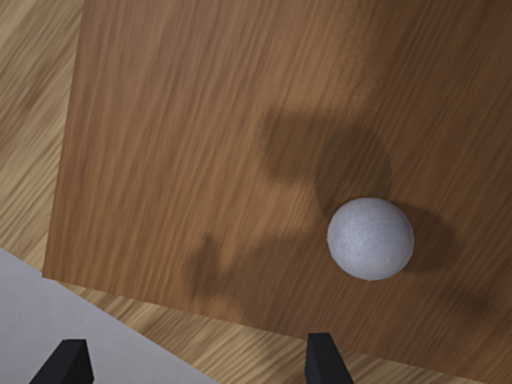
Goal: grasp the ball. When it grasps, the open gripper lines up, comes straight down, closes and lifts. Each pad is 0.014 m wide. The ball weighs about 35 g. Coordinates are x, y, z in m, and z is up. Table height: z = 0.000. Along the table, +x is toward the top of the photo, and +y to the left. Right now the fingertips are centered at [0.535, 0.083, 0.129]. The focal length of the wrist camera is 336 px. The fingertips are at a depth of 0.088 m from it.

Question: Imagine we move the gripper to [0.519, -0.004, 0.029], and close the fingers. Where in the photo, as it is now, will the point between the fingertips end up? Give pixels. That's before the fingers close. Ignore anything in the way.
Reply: [373, 228]

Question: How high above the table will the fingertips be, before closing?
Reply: 0.029 m

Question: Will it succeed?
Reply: Yes
